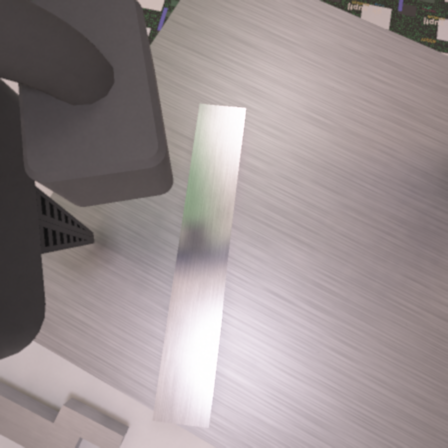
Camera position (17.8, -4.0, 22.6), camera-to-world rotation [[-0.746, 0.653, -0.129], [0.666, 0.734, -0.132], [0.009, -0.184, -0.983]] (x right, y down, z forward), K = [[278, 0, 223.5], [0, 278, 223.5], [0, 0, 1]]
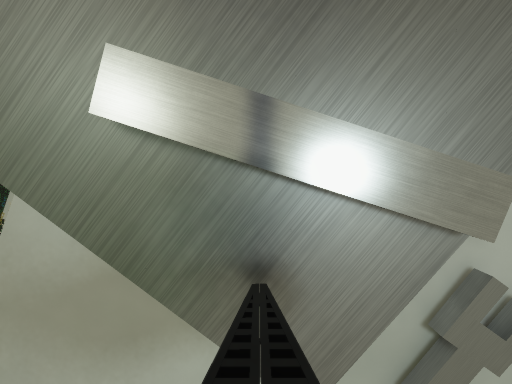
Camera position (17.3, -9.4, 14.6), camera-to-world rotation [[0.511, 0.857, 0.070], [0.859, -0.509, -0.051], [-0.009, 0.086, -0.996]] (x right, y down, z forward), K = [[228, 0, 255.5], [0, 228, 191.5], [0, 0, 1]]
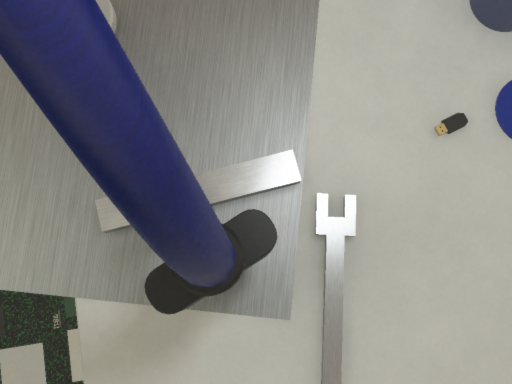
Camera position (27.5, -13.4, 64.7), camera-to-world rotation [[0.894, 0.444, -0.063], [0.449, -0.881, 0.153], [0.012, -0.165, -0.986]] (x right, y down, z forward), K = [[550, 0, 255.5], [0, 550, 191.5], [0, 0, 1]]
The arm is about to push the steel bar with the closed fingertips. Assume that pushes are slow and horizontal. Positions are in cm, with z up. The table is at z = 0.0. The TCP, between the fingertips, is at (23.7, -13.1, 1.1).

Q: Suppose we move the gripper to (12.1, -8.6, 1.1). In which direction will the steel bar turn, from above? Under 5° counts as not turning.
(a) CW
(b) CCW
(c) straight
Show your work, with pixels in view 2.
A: The push goes from (259, 292) to (222, 86).
In view 2, it goes mostly up.
The center of mass is at (302, 147).
The push's line passes left of the center of mass.
Pushing up, left of the center of mass, turns it clockwise.
Answer: a

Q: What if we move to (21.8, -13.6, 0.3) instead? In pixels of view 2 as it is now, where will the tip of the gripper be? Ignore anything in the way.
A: (237, 266)
